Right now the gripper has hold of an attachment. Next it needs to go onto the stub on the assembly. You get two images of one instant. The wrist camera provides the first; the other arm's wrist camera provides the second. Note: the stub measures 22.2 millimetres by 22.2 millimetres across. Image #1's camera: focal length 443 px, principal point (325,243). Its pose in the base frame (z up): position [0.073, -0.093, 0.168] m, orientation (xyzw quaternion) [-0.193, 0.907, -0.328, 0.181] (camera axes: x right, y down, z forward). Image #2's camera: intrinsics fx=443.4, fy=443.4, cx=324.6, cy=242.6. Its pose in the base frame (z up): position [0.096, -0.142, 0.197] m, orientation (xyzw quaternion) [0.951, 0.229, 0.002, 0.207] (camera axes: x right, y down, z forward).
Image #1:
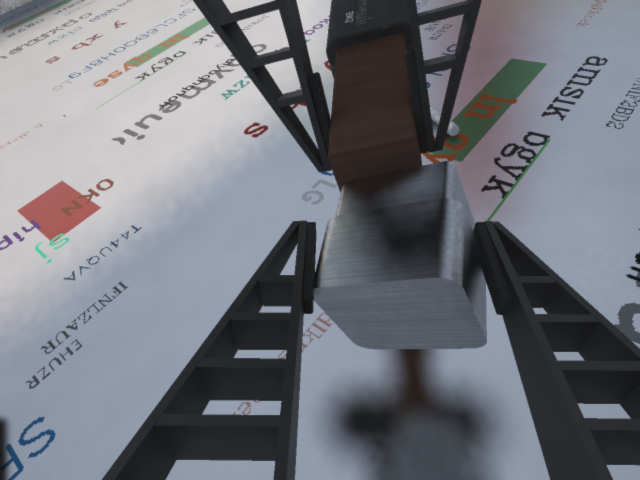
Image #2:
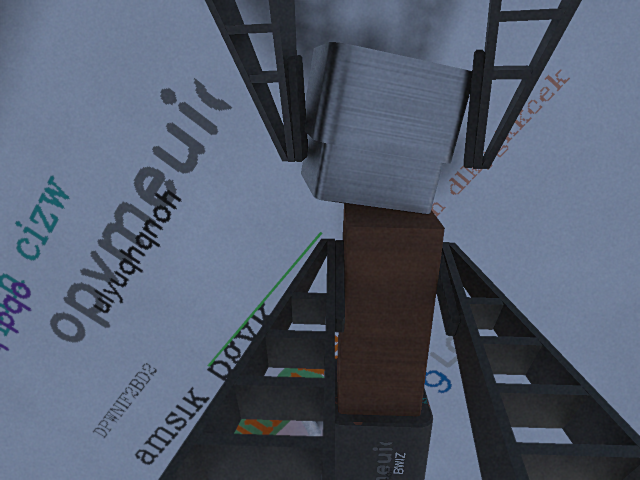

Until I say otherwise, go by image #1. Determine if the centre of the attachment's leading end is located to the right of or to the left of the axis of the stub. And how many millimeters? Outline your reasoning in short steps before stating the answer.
Leading end at (411,208), stub at (379,179)
Gap along the axis ≈ 2.5 mm
Pushed straight on, it lands at (410,202)
Its miss has a component of 30.2 px to the right
Scale that way ≈ 3.79 px/mm
Offset = 30.2 / 3.79 = 8.0 mm
=> right, 8.0 mm
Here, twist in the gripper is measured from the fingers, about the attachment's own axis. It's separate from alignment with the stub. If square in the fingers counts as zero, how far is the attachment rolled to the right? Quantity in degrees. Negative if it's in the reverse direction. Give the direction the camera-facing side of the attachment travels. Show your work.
Across its leading end, its midline runs from (361,216) to (467,199)
Square in the fingers, that would run from (357,201) to (467,216)
So it's rolled about 26° to the left
=> -26
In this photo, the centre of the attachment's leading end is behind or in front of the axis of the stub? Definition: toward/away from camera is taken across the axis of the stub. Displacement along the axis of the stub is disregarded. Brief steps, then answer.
Image #1: leading end at (411,208), stub at (379,179)
Image #2: leading end at (360,192), stub at (390,213)
Let g be the gap along the axis, d the offset away from image #1's camera, and s the offset to the right in image #1
s ≈ 8.0 mm
In image #1 it looks 8.3 mm out along the axis: 0.68 g + 0.74 d - 0.04 s = 8.3
In image #2 it looks 5.0 mm out along the axis: 0.96 g + 0.28 d - 0.01 s = 5.0
Solving: g = 2.6 mm, d = 9.3 mm
=> behind
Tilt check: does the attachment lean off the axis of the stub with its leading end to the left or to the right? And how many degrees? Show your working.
Leading end at (411,208)
30 mm back along its center line: (400,306)
If it were straight, that would be at (420,304)
The difference has a component of 19.5 px to the left
At about 4.42 px/mm, that's 19.5 / 4.42 = 4.4 mm
Its tail end leans asin(4.4 / 30) = 8° that way, so its leading end points to the right
=> right, 8 deg
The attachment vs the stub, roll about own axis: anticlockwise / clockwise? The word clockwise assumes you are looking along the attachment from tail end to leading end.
anticlockwise
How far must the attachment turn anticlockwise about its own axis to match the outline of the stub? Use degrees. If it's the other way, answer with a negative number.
-10
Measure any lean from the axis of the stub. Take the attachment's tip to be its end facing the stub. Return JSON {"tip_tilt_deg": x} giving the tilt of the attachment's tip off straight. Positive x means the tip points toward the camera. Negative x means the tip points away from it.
{"tip_tilt_deg": 3}
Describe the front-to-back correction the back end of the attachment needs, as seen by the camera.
Leaning toward the camera
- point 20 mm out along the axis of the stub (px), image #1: (380,238)
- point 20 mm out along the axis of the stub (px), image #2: (397,130)
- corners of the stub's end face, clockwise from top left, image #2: (343,200), (426,202), (446,229), (346,226)
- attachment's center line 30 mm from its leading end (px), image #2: (385,74)
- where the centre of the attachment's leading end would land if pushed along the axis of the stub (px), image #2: (359,201)
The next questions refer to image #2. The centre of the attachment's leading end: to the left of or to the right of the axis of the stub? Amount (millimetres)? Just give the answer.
left, 7.9 mm
